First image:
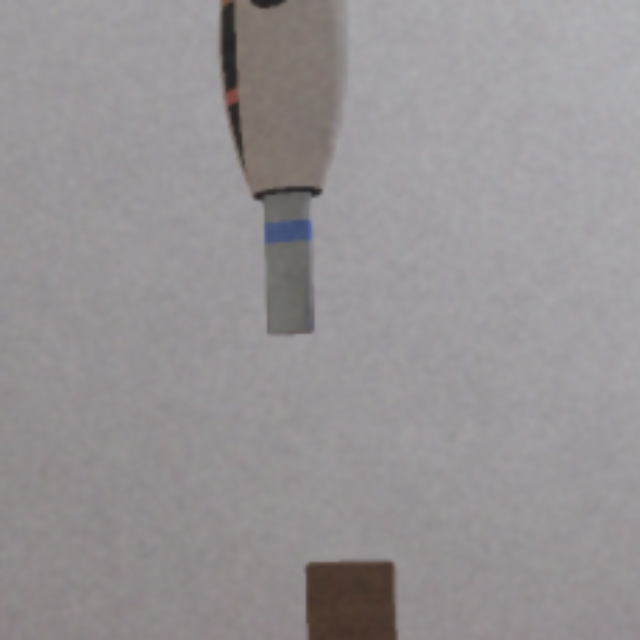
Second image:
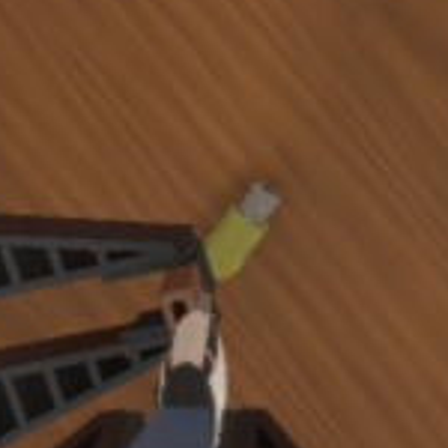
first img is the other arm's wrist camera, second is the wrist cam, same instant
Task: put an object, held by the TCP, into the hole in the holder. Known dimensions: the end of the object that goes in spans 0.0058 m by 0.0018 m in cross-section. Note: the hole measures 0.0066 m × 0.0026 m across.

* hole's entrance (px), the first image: [351, 561]
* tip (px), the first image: [290, 333]
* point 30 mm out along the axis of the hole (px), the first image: [344, 285]
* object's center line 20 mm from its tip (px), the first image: [286, 156]
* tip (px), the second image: [206, 311]
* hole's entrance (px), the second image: [182, 318]
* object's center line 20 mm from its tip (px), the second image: [199, 355]
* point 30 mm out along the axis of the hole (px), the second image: [167, 378]
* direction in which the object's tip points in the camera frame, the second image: [0.00, -0.28, 0.96]
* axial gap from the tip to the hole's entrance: 26.5 mm
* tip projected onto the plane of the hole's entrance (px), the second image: [214, 266]
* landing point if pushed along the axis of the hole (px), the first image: [297, 562]
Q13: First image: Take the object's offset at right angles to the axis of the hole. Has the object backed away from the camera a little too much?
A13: Yes
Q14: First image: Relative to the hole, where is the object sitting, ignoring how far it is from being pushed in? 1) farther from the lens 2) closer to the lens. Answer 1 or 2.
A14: 1
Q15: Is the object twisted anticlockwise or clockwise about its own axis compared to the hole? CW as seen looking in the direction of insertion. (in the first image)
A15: clockwise
